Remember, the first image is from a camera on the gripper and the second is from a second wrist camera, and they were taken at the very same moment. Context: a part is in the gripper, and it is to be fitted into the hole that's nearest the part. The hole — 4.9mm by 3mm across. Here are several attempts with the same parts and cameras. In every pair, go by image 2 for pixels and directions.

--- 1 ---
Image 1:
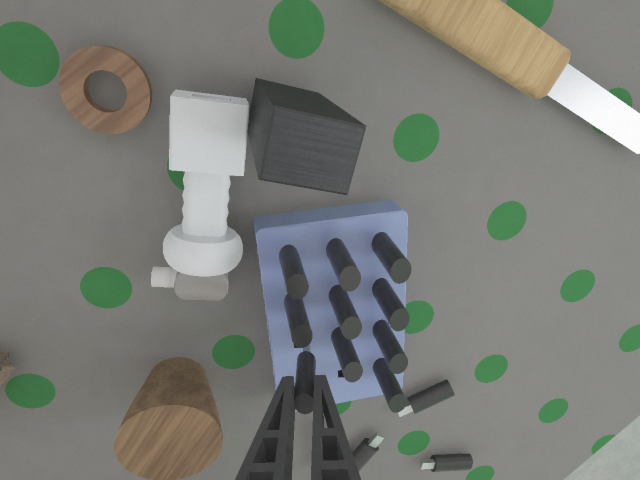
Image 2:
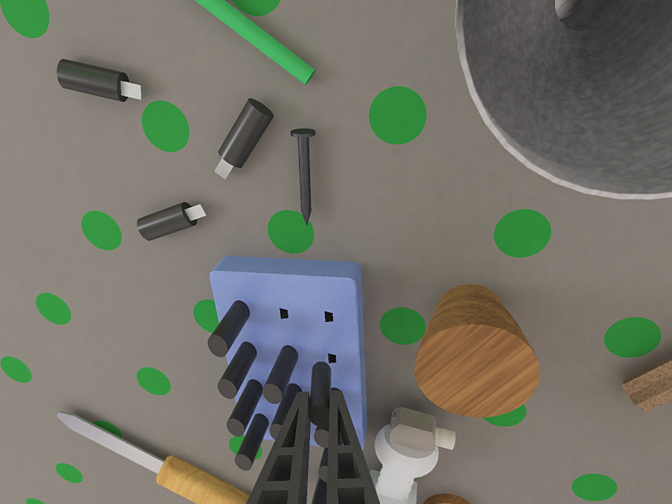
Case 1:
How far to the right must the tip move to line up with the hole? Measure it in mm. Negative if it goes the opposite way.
+3.5
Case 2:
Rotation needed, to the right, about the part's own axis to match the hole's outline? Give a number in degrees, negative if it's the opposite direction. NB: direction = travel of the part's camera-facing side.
0

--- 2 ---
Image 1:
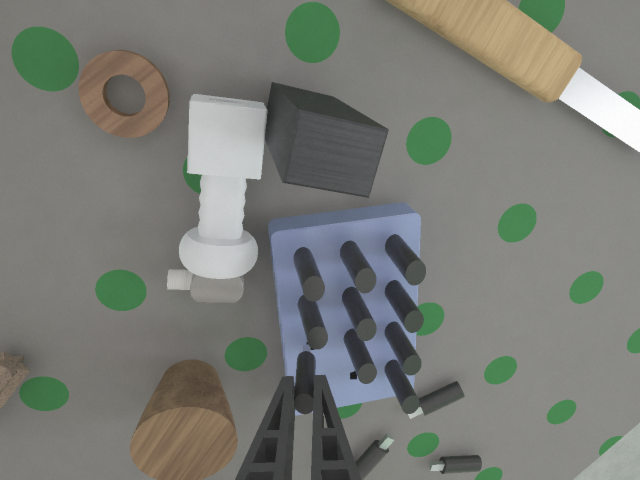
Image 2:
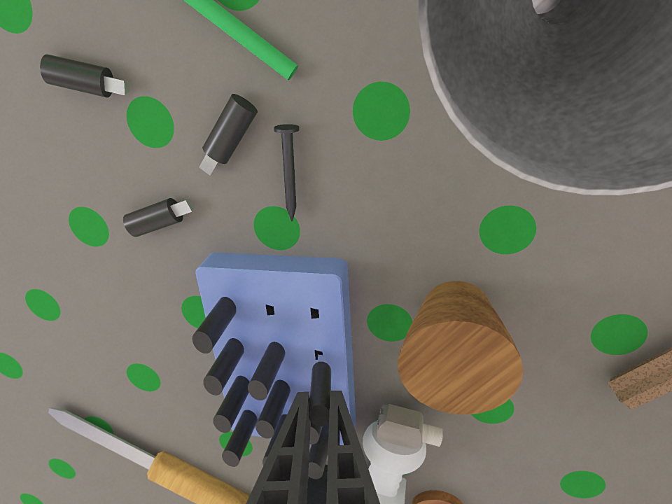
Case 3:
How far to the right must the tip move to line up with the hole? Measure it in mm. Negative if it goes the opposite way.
-1.6
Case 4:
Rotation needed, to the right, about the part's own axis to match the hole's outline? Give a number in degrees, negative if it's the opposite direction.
0

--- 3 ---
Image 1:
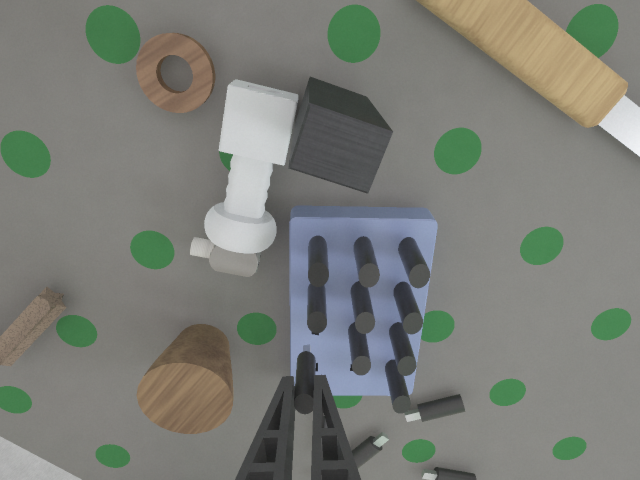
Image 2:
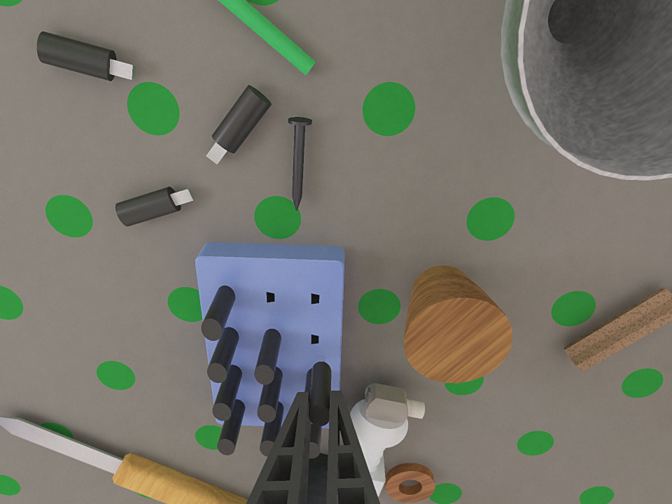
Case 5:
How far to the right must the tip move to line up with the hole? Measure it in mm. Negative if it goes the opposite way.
-3.3
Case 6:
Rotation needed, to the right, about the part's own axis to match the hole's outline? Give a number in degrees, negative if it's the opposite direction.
+4
